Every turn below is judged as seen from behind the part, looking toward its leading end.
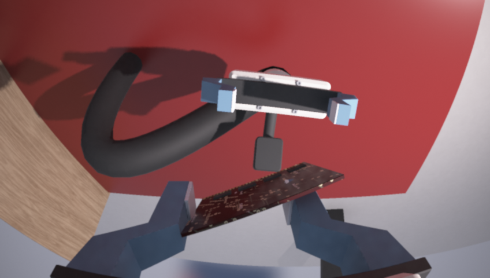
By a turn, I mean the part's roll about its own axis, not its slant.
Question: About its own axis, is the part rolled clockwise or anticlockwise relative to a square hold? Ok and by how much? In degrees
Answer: anticlockwise, 19°
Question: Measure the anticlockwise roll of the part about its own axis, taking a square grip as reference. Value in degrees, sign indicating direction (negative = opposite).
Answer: 19
